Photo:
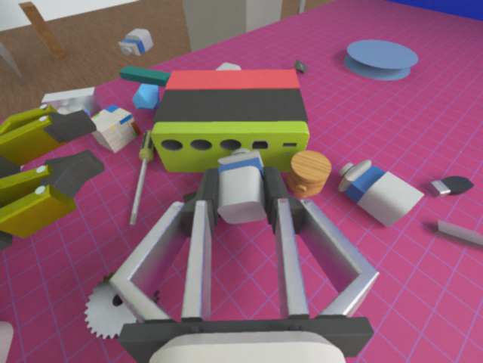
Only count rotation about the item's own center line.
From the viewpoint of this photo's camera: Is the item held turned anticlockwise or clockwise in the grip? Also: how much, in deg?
anticlockwise, 16°
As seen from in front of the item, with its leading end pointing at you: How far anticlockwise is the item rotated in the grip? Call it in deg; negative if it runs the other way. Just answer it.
-16
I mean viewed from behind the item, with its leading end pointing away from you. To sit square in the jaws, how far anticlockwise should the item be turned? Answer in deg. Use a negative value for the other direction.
-16
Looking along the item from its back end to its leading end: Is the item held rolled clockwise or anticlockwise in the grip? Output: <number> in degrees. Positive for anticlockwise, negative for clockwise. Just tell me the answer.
16
